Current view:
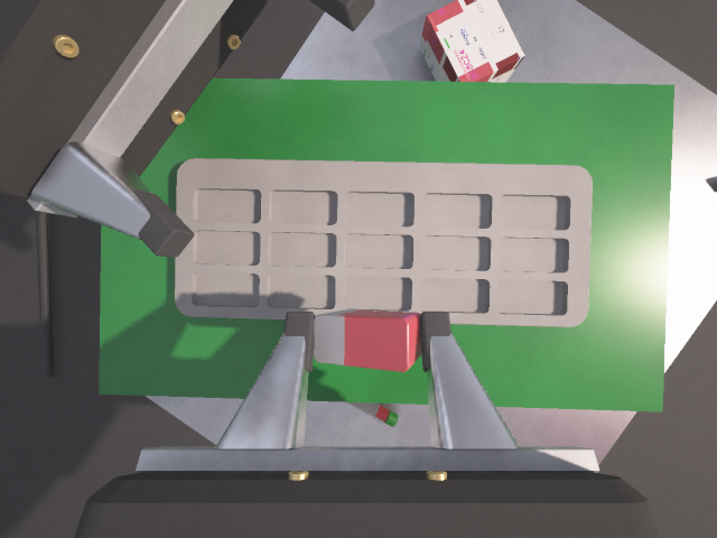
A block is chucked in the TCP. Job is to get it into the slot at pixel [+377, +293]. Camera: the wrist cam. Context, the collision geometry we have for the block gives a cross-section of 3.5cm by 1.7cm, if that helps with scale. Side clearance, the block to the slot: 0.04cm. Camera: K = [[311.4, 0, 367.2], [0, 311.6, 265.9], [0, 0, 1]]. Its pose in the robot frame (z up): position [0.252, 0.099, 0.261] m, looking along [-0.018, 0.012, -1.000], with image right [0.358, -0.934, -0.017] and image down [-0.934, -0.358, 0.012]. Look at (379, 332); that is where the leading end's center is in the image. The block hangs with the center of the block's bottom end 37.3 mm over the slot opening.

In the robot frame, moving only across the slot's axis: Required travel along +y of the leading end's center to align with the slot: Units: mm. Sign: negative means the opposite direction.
4.4

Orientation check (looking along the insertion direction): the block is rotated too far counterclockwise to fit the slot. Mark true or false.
True

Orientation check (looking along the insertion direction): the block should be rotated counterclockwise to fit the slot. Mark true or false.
False

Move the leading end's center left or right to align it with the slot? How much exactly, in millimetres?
0.2 mm left

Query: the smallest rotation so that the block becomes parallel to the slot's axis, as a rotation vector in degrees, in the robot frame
[21, 4, 0]

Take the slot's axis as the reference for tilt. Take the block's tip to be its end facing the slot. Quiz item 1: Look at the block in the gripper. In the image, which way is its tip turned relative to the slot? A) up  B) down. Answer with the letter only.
B

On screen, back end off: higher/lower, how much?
Higher, 3°

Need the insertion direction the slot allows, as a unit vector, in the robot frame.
[0.00, 0.00, -1.00]

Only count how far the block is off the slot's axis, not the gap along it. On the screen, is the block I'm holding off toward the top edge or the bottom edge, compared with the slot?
bottom

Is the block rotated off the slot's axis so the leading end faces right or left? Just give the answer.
right

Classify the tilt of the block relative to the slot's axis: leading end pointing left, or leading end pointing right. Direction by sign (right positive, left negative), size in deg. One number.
21

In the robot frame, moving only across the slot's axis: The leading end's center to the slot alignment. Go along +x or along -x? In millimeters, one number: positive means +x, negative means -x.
10.9
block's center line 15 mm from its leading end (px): (365, 338)
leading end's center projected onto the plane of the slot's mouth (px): (378, 316)
